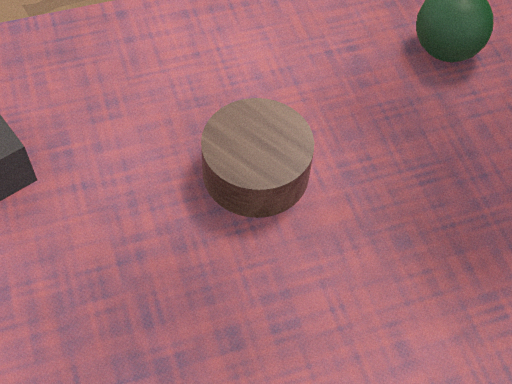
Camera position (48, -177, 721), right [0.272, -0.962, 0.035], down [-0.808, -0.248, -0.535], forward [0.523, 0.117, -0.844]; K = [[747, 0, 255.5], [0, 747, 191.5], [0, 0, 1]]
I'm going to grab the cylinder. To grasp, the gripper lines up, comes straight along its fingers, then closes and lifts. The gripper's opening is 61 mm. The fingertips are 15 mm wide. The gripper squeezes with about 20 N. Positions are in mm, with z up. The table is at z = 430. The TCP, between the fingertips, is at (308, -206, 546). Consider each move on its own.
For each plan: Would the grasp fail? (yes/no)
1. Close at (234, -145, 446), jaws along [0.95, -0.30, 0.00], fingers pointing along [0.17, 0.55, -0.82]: no
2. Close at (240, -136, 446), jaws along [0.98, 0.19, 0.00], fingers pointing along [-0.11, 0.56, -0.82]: no
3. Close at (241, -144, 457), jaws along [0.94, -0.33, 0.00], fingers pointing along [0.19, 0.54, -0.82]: yes
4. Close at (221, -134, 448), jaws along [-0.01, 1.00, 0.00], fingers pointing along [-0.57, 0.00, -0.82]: no
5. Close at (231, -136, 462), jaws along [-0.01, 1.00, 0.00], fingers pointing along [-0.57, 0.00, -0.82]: yes
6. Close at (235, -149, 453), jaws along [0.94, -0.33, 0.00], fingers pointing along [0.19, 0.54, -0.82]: yes
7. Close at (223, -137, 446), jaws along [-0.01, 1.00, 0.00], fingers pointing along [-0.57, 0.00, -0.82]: no
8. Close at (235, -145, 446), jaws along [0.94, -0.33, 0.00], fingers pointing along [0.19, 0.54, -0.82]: no
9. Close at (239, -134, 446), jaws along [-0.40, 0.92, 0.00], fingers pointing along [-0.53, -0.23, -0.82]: no
